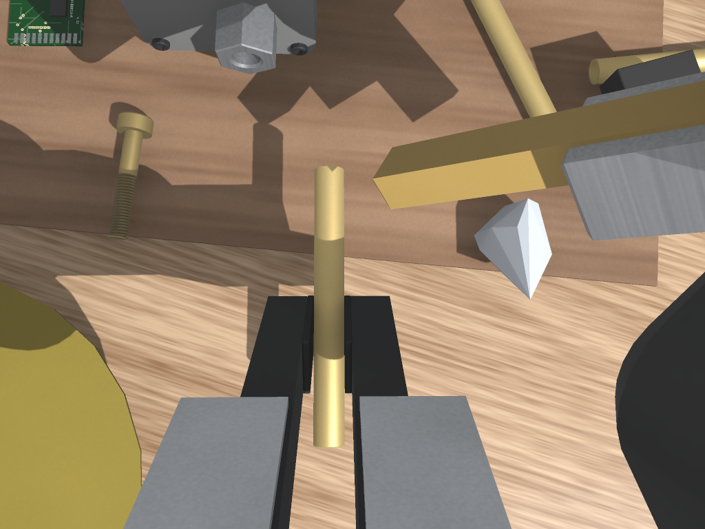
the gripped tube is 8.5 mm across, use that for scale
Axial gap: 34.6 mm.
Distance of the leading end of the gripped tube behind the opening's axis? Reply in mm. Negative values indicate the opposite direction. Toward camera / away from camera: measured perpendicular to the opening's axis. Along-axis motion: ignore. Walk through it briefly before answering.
Tip at (329, 170), opening at (245, 60)
Gap along the axis ≈ 34.6 mm
Pushed straight in, it lands at (332, 56)
Its miss has a component of 10.1 px toward the viewer
Scale that way ≈ 1.55 px/mm
Offset = 10.1 / 1.55 = 6.5 mm
Answer: -6.5
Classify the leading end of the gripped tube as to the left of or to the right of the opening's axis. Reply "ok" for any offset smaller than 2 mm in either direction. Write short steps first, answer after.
Tip at (329, 170), opening at (245, 60)
Gap along the axis ≈ 34.6 mm
Pushed straight in, it lands at (332, 56)
Its miss has a component of 86.0 px to the right
Scale that way ≈ 3.37 px/mm
Offset = 86.0 / 3.37 = 25.5 mm
Answer: Right
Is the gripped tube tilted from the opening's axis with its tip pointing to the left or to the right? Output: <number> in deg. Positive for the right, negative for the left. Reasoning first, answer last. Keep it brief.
Tip at (329, 170)
50 mm back along its center line: (329, 345)
If it were straight, that would be at (324, 345)
The difference has a component of 4.4 px to the right
At about 3.6 px/mm, that's 4.4 / 3.6 = 1.2 mm
Its tail end leans asin(1.2 / 50) = 1° that way, so its tip points to the left
Answer: -1
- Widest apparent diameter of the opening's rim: 29 px
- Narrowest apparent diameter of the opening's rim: 13 px
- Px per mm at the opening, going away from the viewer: 1.5
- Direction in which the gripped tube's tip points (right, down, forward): [0.00, -0.99, 0.14]
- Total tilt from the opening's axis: 1 deg
